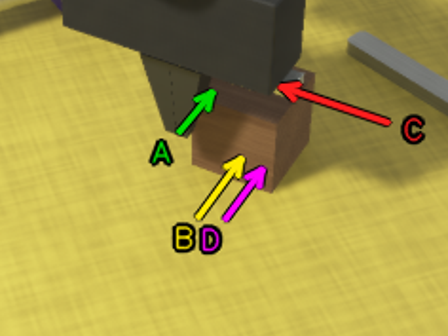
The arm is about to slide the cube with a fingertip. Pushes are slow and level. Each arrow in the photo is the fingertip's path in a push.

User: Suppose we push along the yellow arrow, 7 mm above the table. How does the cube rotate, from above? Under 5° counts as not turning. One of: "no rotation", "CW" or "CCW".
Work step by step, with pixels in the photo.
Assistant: The push goes from (198, 216) to (241, 159).
In the photo, it goes mostly up.
The center of mass is at (252, 119). Projected to the push's height, it's at (251, 143).
The push's line passes through the center of mass.
Pushing up, through the center of mass, slides it with almost no turn.
Answer: no rotation
